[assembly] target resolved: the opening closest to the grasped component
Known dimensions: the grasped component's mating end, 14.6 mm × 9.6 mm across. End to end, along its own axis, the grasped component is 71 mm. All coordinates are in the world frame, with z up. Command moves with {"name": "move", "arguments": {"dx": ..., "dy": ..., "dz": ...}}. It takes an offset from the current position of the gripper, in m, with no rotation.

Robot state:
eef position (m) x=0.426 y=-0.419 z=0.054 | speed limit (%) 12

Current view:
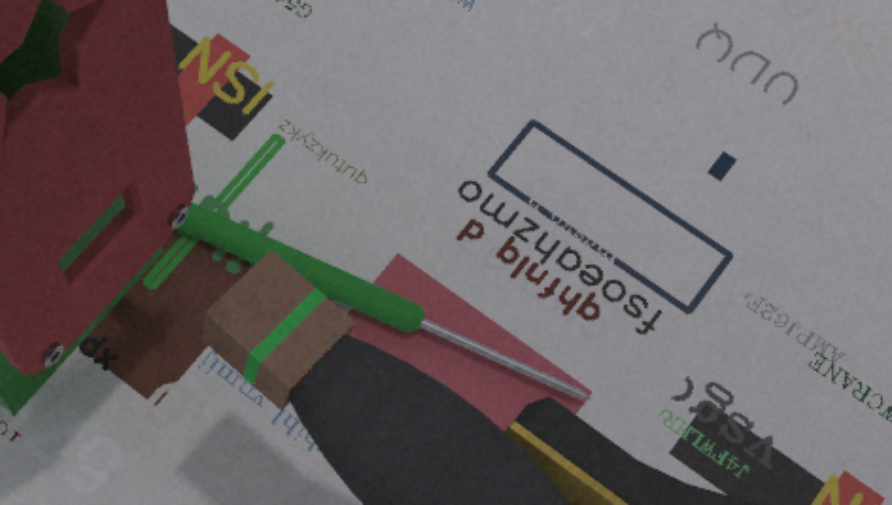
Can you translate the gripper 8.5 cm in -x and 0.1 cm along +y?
{"name": "move", "arguments": {"dx": -0.085, "dy": 0.001, "dz": 0.000}}
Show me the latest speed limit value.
12%
